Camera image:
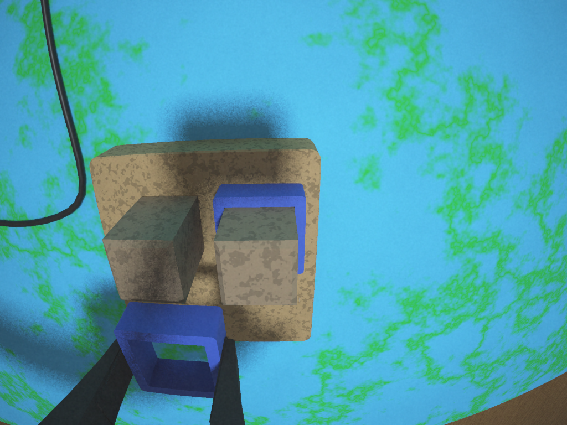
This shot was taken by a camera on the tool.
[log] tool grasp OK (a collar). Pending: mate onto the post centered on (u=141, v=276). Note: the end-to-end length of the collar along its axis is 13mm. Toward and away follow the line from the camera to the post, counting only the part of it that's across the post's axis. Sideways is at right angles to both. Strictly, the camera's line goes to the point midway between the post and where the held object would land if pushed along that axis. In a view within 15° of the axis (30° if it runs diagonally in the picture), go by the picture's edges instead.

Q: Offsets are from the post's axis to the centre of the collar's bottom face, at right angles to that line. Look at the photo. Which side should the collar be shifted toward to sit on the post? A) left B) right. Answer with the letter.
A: A
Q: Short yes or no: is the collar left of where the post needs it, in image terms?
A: No
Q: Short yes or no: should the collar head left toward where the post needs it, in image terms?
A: Yes
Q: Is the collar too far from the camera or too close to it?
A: Too far from the camera, by 16.4 mm.
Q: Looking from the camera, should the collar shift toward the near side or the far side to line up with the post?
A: Near side
